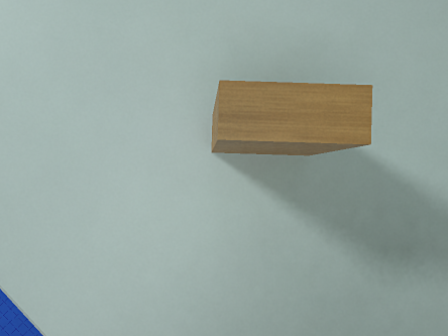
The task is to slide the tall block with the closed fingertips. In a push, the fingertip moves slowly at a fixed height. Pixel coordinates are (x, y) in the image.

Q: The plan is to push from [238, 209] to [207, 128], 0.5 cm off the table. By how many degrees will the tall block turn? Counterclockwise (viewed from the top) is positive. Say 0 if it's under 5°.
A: -24
